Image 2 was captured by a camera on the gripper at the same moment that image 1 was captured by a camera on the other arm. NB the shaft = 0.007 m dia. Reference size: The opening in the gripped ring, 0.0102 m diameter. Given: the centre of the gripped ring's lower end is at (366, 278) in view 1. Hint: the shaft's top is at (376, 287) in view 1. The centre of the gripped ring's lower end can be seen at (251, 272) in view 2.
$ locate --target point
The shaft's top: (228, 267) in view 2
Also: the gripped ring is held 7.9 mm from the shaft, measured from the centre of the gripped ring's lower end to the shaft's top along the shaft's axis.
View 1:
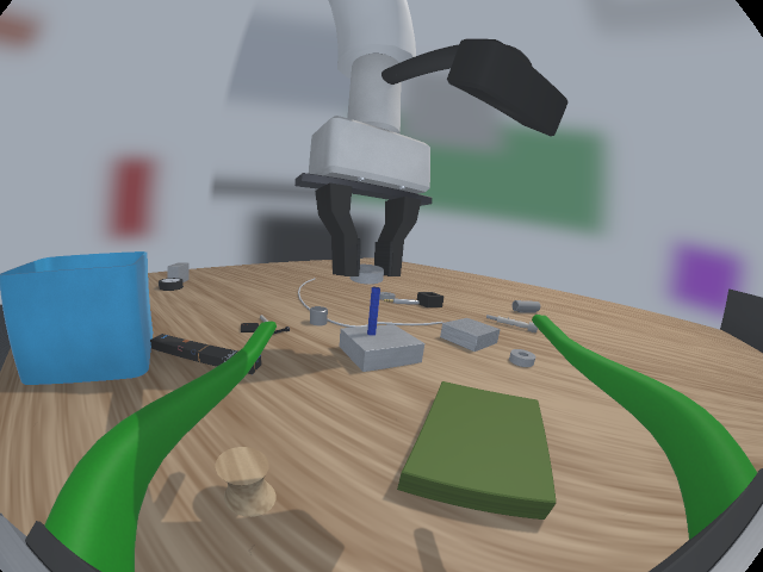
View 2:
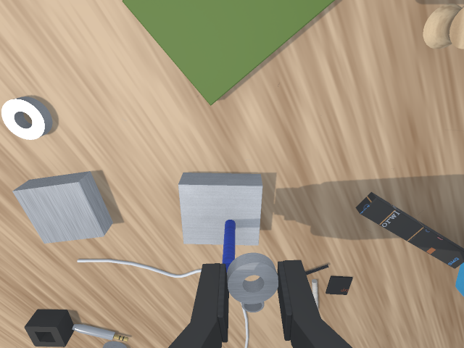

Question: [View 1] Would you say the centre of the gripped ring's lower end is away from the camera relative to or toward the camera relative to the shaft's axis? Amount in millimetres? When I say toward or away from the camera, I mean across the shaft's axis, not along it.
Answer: 10.0 mm toward
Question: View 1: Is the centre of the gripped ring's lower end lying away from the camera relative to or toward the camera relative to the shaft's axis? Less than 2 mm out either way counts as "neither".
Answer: Toward
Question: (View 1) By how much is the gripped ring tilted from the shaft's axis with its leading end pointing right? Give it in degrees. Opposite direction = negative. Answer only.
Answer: 1
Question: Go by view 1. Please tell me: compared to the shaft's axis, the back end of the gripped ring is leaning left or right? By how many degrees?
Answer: 1 degree left
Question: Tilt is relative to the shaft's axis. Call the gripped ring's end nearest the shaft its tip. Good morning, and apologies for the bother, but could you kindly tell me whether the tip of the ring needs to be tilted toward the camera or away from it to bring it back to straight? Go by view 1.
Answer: Toward
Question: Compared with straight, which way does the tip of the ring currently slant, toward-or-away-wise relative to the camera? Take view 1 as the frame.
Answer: Away from the camera
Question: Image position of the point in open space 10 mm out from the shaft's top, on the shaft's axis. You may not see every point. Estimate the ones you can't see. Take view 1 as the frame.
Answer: (377, 274)
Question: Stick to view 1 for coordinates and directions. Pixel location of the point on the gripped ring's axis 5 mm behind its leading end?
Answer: (366, 272)
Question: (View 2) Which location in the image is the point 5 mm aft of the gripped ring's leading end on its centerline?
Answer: (252, 280)
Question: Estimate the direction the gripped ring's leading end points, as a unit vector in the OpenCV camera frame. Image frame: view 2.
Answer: [-0.07, -0.34, 0.94]
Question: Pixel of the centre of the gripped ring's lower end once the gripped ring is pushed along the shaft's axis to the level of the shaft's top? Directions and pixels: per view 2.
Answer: (250, 261)
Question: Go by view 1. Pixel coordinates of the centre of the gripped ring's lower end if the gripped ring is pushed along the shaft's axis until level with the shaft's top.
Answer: (365, 289)
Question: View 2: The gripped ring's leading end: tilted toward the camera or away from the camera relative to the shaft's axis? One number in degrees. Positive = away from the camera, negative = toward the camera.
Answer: 7
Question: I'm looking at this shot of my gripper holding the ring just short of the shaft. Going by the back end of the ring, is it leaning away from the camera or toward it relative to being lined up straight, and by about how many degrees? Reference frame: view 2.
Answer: Toward the camera, 7°
